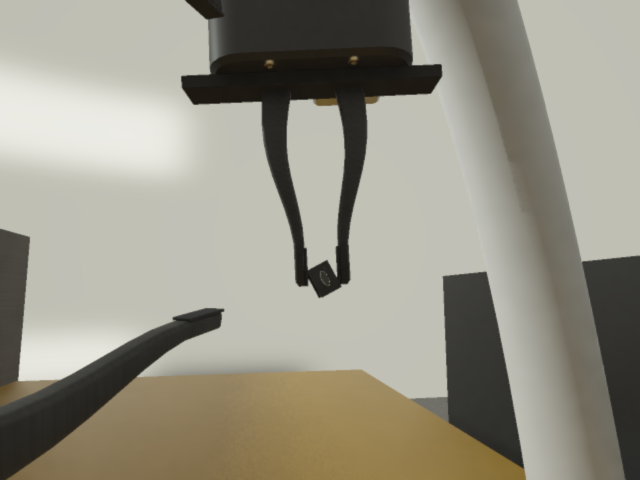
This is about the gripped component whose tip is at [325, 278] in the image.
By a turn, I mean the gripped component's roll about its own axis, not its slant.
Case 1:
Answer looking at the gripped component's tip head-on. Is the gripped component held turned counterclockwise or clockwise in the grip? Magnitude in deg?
Counterclockwise, 25 degrees

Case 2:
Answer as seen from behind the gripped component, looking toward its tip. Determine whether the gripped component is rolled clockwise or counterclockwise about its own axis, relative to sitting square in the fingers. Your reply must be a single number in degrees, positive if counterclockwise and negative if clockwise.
-25

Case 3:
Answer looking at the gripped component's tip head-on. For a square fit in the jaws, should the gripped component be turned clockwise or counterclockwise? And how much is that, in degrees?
Clockwise, 25 degrees

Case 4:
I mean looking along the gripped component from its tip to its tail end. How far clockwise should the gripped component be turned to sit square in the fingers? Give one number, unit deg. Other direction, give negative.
25
